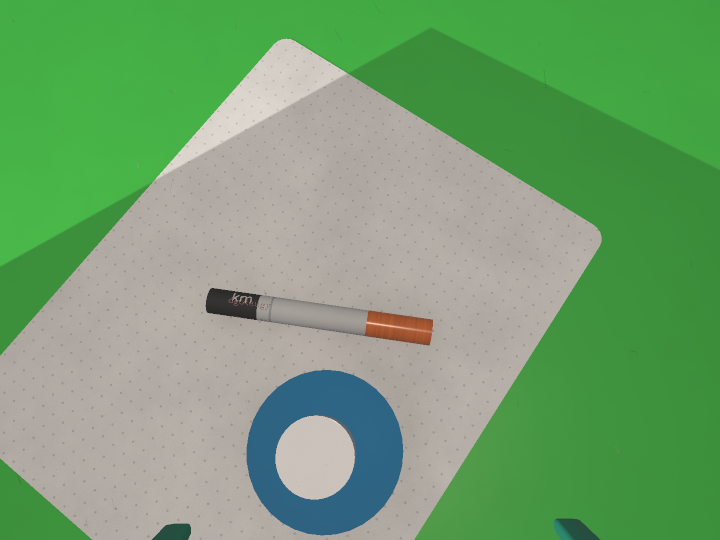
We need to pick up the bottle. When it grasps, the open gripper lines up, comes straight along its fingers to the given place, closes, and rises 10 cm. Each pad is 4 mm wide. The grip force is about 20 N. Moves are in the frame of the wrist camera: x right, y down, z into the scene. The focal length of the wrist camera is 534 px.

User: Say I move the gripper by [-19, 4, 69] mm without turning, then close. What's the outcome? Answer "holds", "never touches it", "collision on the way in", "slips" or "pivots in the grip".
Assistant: holds

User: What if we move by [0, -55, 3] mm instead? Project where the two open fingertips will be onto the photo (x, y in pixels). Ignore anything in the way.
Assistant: [194, 314] and [549, 307]

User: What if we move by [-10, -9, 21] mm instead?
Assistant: [177, 465] and [492, 461]

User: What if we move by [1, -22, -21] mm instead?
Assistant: [165, 478] and [595, 472]

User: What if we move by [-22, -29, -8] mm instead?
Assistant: [91, 426] and [475, 420]

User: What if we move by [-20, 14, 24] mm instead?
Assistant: [151, 537] and [458, 533]

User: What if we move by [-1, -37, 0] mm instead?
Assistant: [186, 387] and [549, 381]

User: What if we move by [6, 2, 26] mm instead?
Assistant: [236, 495] and [541, 491]
